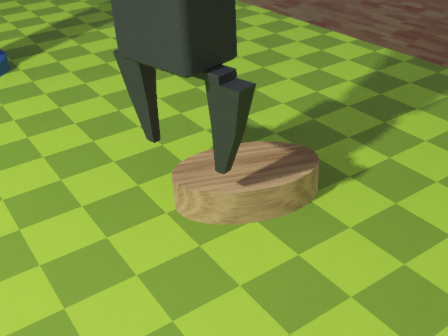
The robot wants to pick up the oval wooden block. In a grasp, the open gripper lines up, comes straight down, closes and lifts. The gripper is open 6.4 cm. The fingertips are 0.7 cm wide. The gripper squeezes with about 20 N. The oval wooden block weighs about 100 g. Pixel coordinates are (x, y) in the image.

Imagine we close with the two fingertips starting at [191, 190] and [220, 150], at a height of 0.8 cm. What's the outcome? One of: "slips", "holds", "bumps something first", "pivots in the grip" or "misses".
bumps something first
